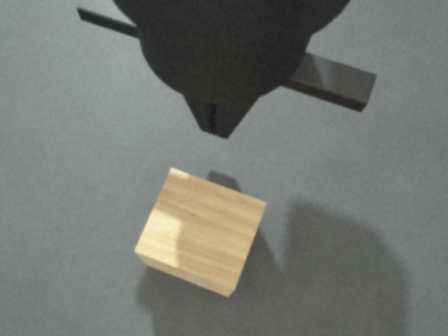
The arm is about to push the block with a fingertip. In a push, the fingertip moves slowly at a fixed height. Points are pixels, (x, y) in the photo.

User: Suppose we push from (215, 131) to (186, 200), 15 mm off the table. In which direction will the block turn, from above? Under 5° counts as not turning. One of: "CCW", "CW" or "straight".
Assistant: CCW
